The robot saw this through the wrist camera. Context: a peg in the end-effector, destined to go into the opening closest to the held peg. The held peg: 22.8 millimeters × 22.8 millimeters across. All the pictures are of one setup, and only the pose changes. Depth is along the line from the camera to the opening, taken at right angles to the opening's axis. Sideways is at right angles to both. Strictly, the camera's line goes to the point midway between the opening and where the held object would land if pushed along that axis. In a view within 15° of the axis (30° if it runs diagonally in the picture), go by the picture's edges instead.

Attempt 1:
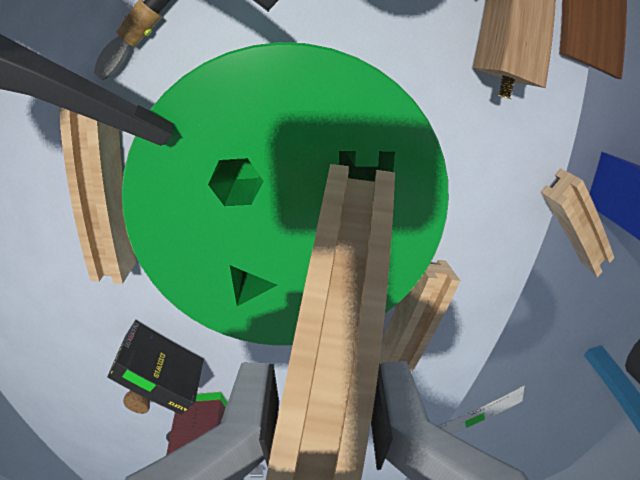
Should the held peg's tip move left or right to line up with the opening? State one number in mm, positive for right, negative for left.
5
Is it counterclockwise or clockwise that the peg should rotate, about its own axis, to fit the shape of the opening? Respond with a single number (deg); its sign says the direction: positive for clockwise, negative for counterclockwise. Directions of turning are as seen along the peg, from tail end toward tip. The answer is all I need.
0
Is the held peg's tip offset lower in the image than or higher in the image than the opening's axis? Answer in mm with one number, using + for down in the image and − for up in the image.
0
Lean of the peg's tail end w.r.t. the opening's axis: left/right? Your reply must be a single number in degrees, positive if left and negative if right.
14

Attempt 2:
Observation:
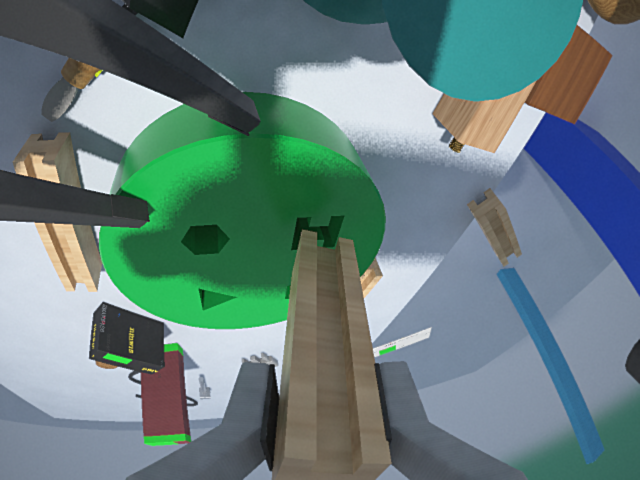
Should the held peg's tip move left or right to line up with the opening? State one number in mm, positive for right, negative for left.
1
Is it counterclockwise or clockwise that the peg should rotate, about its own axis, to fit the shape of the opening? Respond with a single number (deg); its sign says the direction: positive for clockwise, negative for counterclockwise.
-5
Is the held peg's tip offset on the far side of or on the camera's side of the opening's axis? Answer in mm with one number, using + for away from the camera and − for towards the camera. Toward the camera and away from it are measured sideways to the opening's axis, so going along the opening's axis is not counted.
-2
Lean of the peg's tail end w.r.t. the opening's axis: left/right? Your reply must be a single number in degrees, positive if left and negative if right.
8

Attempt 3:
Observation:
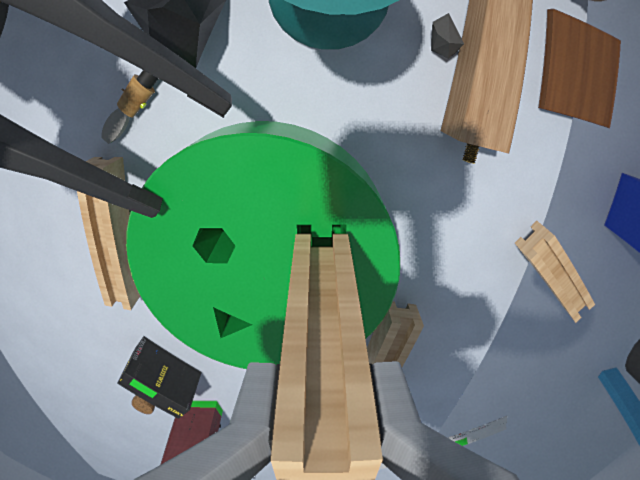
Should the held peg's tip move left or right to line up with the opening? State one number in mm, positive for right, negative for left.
0
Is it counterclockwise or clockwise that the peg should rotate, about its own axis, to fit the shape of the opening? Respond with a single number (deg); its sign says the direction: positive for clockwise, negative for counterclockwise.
0
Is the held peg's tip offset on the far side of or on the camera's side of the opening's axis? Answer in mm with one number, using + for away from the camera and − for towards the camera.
0
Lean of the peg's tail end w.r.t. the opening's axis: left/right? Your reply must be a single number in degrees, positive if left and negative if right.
0

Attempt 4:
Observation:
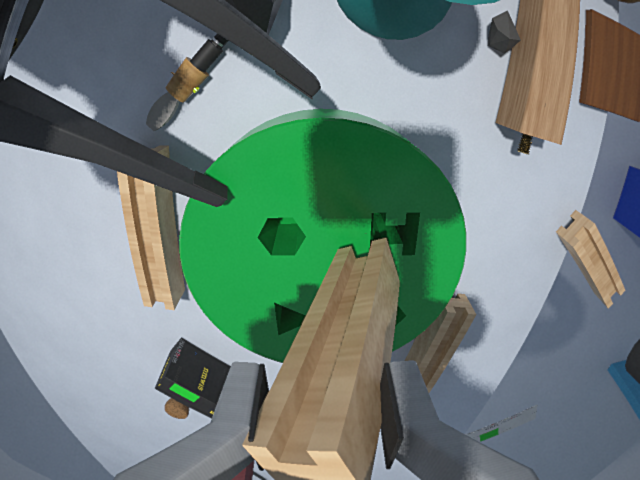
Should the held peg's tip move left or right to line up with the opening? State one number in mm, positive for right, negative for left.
16
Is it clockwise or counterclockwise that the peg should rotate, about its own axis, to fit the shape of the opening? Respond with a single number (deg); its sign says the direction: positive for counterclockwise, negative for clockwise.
-21
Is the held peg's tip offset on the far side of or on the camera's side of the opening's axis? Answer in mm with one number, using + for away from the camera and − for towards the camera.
5
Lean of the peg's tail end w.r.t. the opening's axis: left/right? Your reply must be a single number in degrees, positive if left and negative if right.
13

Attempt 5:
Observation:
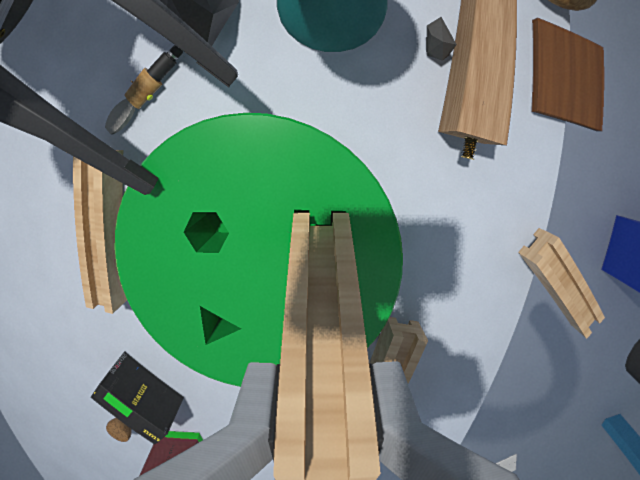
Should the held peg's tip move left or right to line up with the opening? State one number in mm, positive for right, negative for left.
-1
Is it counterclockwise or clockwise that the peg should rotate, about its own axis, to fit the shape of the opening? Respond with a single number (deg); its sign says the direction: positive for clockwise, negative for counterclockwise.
2
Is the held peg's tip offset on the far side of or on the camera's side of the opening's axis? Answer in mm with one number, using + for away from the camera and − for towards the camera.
-2
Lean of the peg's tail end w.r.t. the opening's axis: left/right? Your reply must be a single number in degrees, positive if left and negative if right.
1

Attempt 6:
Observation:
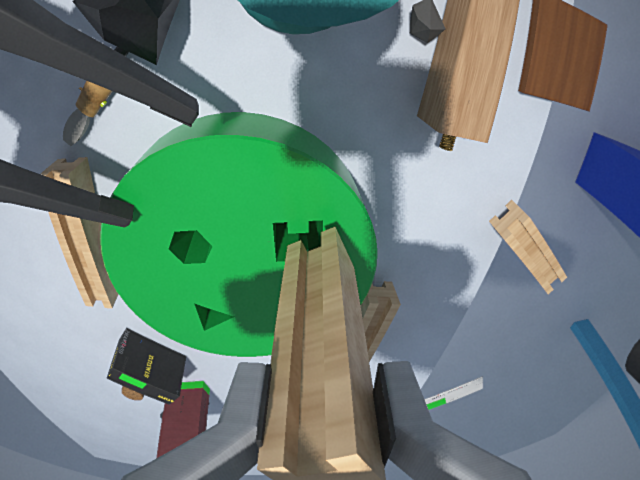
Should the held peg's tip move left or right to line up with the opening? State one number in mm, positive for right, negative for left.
-10
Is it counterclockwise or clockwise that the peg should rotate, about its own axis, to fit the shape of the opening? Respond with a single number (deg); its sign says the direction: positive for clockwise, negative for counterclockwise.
24
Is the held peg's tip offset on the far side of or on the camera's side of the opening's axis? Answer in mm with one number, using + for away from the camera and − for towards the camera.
2
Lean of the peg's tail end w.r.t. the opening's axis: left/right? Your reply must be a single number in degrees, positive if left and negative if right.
5

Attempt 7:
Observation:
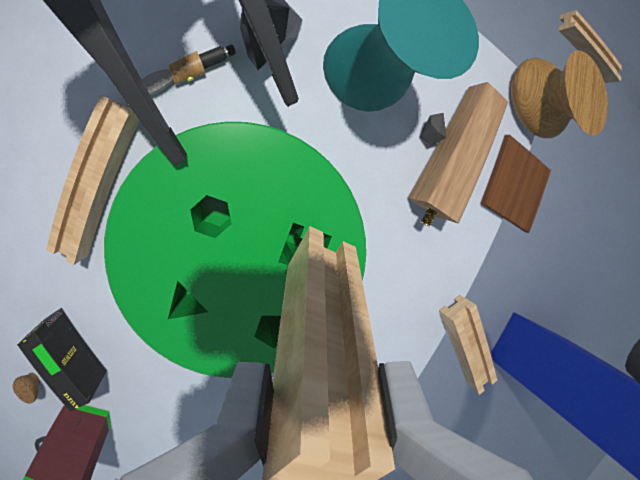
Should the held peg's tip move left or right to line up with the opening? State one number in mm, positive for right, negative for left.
-2
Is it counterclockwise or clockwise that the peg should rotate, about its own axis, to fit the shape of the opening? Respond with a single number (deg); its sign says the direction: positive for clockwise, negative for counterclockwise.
-3
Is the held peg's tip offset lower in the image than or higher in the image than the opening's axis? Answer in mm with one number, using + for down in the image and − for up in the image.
-4
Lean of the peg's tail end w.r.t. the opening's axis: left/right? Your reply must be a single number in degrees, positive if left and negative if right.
12

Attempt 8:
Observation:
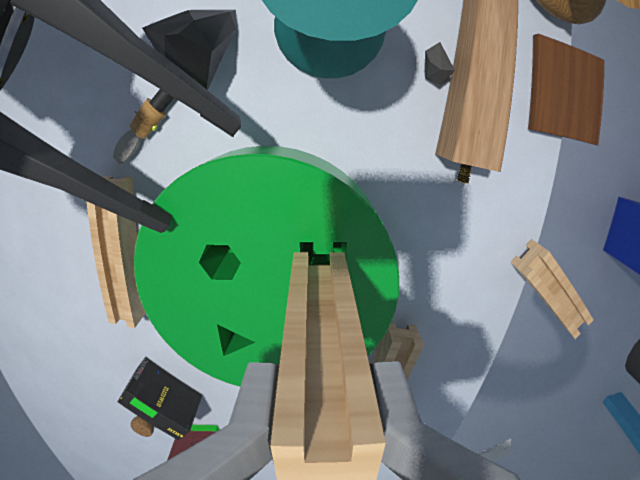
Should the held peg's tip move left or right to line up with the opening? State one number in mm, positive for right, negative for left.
2
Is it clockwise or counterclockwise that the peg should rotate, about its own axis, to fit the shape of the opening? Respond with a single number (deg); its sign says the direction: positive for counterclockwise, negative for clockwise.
0
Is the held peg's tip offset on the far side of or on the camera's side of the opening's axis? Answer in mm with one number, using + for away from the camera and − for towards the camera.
0
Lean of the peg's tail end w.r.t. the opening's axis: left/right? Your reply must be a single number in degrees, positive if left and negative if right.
-1
